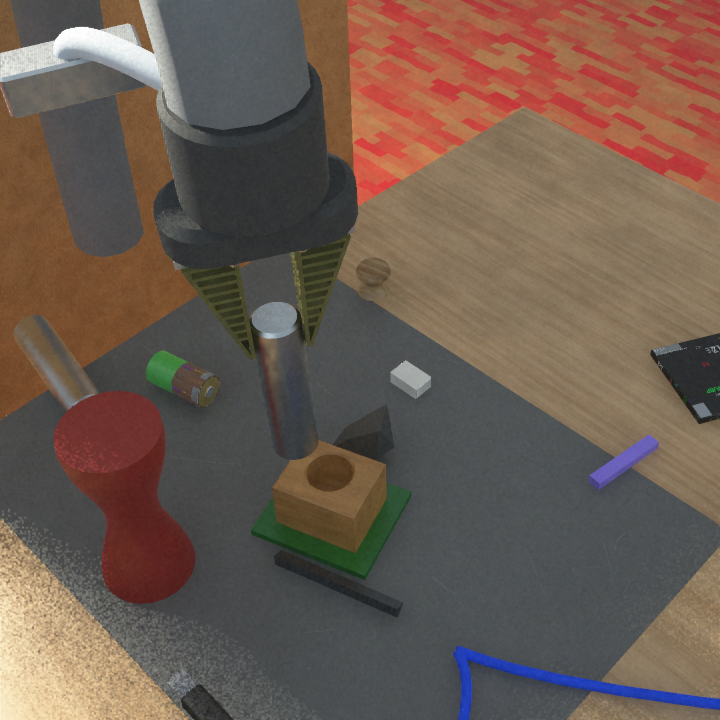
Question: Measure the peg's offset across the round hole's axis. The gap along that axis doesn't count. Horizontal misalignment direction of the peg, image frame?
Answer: left

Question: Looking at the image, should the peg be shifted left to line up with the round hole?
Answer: No

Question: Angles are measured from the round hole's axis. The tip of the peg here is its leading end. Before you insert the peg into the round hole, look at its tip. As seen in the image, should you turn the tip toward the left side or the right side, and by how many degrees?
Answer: The left side, 2 degrees
